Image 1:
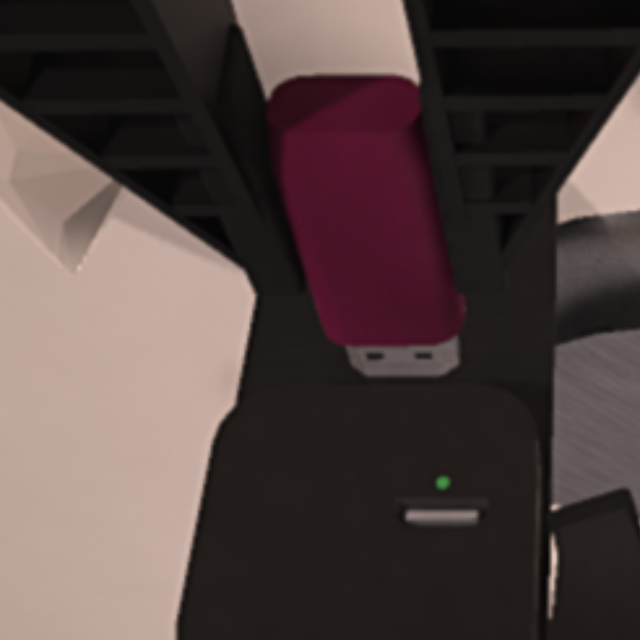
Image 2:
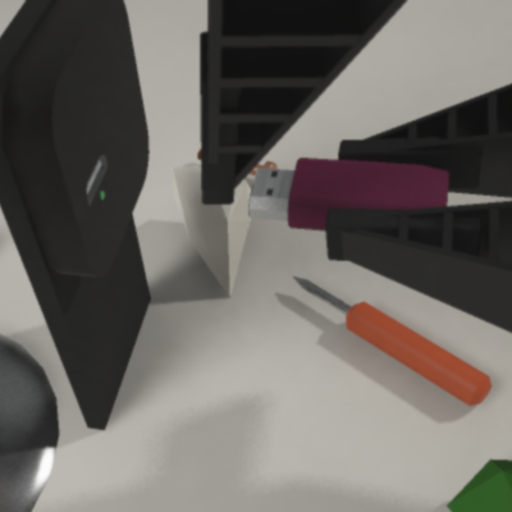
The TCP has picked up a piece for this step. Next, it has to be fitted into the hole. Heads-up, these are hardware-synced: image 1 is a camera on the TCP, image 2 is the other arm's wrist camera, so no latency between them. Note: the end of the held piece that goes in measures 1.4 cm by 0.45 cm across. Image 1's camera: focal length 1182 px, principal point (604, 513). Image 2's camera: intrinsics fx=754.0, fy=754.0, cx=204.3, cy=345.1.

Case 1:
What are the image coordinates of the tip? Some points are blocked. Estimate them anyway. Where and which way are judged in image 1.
(405, 363)

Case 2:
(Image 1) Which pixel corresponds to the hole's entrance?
(441, 512)

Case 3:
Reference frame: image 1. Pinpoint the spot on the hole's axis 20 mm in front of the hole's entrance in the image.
(424, 440)

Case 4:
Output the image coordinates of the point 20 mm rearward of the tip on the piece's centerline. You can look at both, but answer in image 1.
(380, 255)

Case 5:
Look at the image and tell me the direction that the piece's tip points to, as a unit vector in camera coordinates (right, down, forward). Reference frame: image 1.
[0.00, 0.52, 0.86]

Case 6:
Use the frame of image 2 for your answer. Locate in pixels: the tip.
(253, 189)

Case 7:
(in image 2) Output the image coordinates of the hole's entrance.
(96, 177)

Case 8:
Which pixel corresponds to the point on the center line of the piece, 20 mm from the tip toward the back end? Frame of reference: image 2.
(342, 196)

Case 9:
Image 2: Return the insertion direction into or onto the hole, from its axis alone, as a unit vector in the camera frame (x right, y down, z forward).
[-0.97, -0.12, 0.20]

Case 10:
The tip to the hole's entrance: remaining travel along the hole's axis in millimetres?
38 mm

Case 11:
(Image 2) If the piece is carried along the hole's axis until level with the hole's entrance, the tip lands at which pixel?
(96, 177)

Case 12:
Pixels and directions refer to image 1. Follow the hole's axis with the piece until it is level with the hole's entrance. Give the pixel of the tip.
(441, 513)
